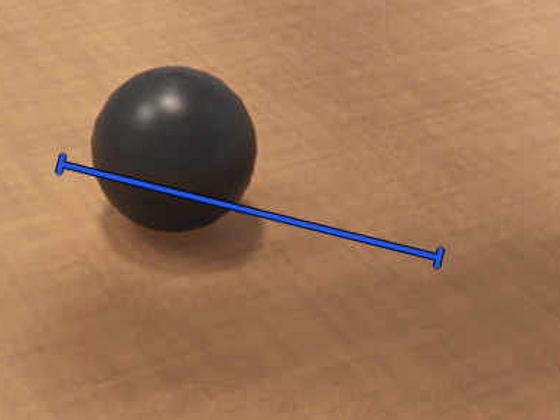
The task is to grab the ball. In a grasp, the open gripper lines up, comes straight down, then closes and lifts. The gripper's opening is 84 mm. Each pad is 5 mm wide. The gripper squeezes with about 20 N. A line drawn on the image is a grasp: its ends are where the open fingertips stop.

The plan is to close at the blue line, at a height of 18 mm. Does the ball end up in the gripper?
No.
